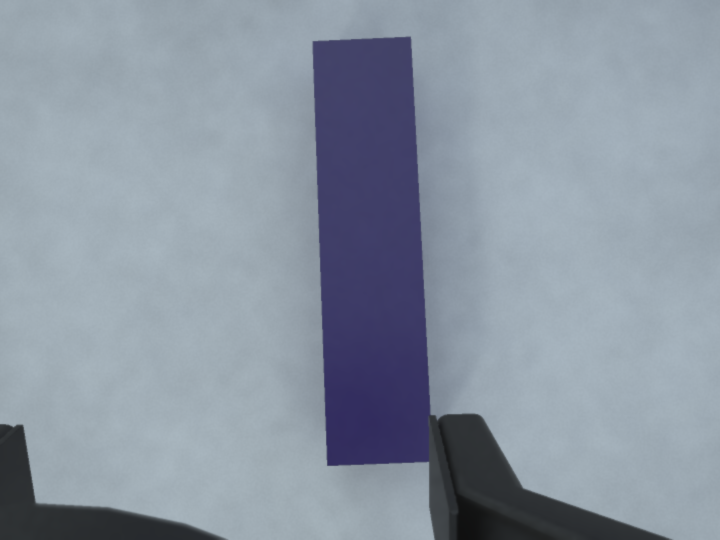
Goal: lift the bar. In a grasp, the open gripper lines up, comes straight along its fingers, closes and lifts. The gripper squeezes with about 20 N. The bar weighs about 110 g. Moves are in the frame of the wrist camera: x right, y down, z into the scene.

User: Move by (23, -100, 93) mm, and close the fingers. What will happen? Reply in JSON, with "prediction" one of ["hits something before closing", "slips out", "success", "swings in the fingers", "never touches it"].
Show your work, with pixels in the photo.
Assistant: Open fingertips: (251, 58) and (470, 51)
Their height above the table: 37 mm
Way in: clear.
Between the pads: nothing. They close 8 mm short of it.
Answer: {"prediction": "never touches it"}

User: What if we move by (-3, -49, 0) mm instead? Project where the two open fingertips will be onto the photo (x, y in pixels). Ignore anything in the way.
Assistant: (16, 183) and (413, 173)

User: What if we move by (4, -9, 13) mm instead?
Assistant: (83, 402) and (440, 394)

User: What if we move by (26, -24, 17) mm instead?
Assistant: (204, 320) and (550, 312)
